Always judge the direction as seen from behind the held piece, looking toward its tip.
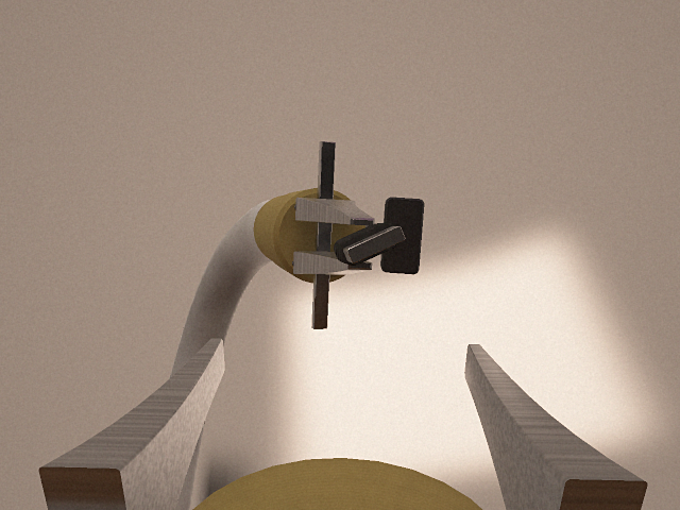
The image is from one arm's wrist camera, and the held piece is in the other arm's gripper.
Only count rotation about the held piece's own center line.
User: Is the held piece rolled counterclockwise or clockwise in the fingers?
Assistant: Clockwise

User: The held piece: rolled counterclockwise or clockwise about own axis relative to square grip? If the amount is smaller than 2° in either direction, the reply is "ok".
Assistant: Clockwise

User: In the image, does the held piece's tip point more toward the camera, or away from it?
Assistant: Toward
